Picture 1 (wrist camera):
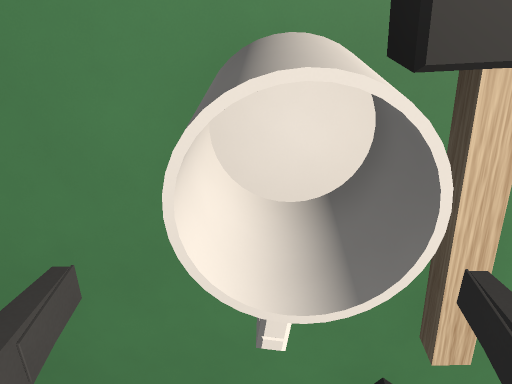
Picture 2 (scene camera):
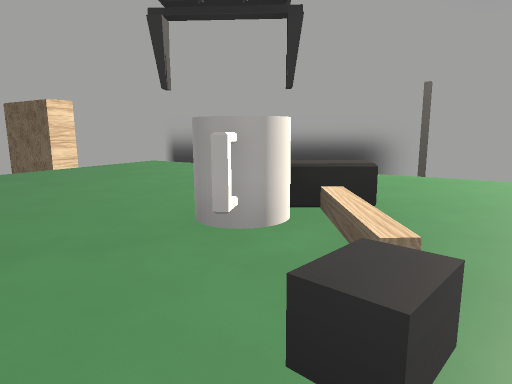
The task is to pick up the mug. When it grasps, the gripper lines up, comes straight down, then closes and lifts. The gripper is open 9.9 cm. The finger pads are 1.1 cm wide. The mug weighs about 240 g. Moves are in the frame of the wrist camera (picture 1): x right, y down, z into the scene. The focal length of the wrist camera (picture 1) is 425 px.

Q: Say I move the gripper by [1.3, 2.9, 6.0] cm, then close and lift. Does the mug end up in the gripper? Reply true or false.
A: true
